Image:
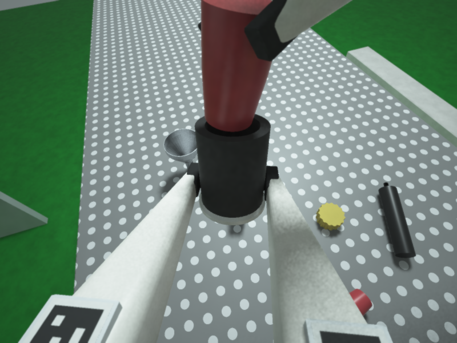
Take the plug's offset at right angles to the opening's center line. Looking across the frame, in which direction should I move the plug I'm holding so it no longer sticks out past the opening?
To the right.
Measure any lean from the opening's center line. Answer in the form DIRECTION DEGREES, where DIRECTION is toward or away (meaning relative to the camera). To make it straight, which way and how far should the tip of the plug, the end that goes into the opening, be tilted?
toward 12.1
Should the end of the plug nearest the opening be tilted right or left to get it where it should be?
right
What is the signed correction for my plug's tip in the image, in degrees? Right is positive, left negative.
7.1°
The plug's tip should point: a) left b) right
b
